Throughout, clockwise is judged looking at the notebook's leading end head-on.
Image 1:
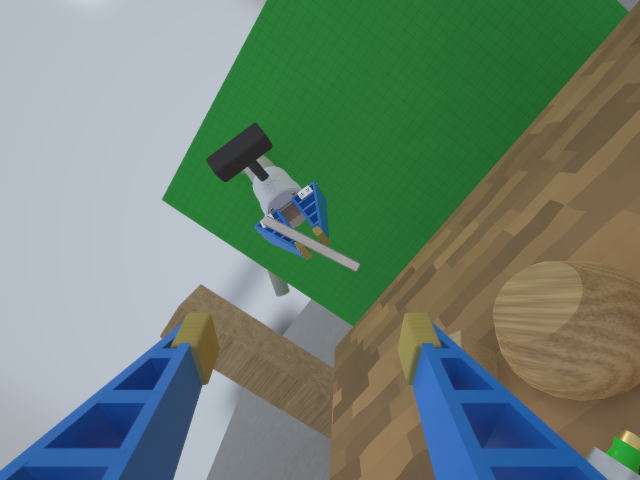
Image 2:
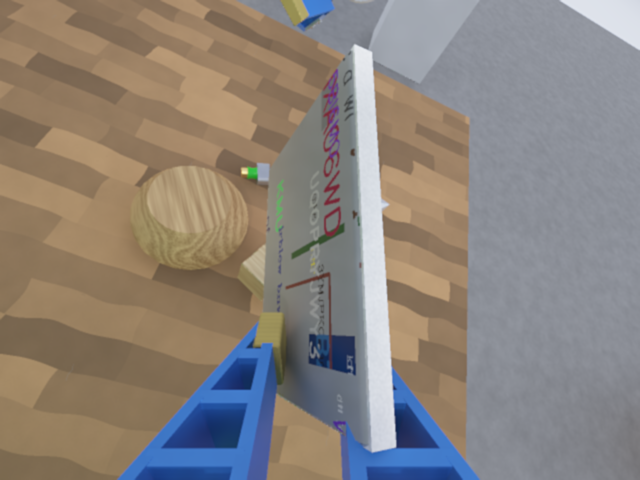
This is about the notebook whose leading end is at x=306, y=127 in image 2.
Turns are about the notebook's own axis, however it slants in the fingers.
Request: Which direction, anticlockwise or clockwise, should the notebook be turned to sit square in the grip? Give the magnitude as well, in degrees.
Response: Clockwise, 25.9°
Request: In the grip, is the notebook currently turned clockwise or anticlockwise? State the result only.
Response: Anticlockwise
